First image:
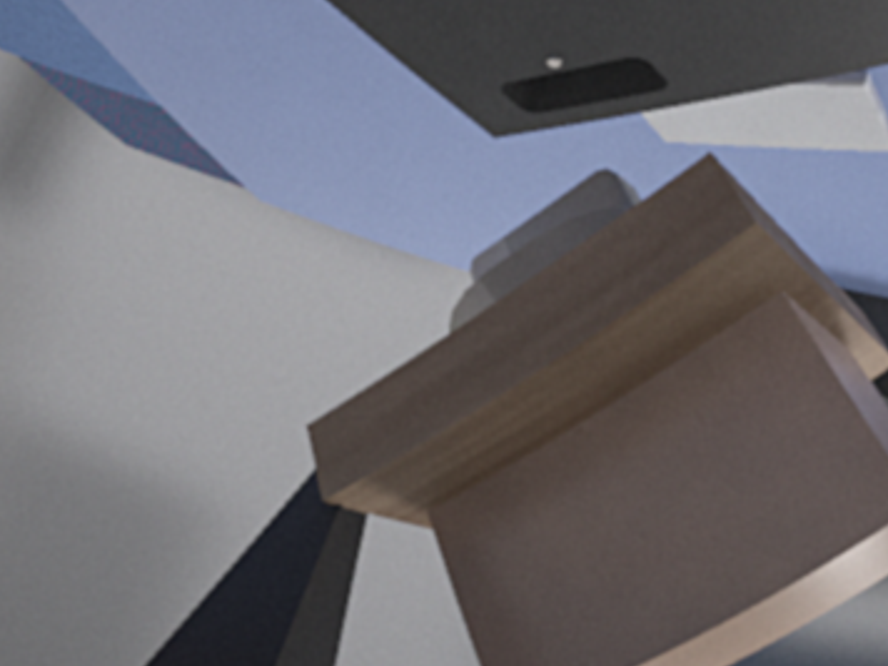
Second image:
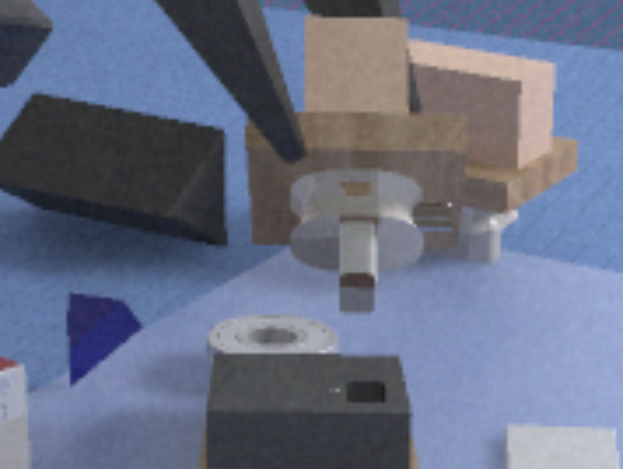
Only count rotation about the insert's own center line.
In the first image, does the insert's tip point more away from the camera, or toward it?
away
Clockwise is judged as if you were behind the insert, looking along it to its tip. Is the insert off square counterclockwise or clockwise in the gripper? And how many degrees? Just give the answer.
30 degrees counterclockwise
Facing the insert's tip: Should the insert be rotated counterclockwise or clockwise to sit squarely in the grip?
counterclockwise
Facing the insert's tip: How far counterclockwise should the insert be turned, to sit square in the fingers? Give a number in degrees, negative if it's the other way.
30
